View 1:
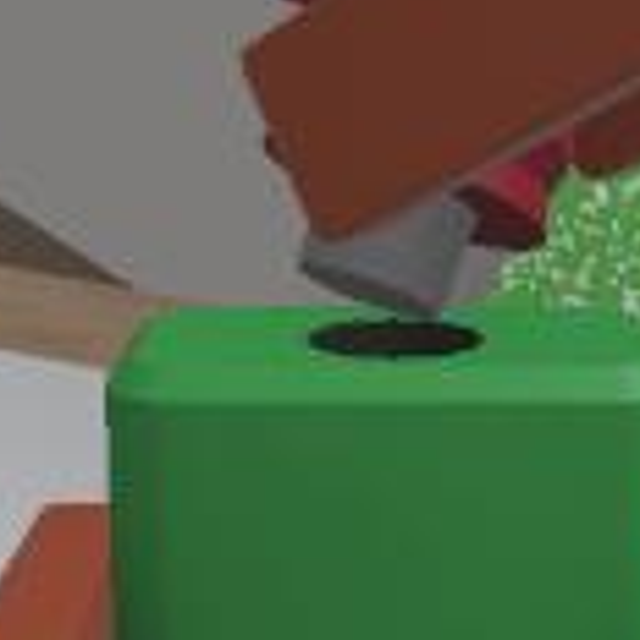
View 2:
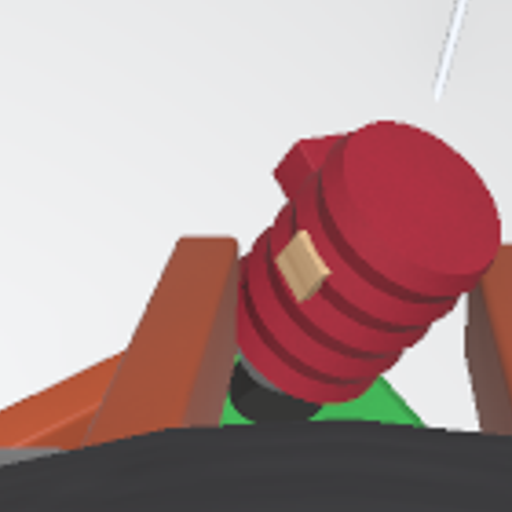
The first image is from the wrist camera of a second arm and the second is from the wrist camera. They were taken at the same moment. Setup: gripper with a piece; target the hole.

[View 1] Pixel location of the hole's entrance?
(394, 338)
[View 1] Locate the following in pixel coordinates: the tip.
(367, 291)
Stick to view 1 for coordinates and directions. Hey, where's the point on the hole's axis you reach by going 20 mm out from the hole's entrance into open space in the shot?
(394, 113)
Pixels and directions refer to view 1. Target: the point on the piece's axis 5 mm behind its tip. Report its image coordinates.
(386, 239)
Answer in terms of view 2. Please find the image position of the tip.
(275, 353)
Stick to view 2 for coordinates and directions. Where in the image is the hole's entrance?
(278, 384)
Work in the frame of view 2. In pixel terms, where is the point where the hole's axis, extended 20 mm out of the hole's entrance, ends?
(275, 296)
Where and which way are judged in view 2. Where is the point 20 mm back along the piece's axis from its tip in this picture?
(341, 283)
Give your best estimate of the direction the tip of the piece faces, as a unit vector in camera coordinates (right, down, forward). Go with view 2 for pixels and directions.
[-0.49, 0.63, 0.60]
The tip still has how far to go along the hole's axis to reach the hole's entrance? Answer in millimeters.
4.0 mm
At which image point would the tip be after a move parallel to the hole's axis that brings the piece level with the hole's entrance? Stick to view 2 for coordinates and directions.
(276, 370)
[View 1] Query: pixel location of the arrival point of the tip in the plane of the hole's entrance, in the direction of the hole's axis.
(367, 335)
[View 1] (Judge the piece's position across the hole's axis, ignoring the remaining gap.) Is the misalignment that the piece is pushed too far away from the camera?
Yes
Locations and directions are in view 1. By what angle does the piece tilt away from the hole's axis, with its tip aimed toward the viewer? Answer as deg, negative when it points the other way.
23
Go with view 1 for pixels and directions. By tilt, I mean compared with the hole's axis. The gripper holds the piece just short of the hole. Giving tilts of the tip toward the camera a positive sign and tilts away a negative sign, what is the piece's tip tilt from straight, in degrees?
+23°
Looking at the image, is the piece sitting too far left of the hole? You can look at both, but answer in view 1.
Yes
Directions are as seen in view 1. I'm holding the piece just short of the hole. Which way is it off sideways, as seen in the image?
Left.
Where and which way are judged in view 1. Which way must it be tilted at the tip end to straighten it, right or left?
right
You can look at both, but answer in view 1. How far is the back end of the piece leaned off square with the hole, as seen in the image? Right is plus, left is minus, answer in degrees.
20°
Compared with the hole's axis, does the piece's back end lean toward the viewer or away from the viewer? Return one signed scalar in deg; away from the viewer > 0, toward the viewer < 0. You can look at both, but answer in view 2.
-6
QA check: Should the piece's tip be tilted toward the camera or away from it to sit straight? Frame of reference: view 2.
The tip should be tilted 6° toward the camera.
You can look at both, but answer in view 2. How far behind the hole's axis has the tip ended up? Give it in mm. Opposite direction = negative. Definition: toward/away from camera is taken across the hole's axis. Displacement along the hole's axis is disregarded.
2.6
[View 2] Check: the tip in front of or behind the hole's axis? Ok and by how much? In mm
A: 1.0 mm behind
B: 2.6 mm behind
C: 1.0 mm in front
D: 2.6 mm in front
B
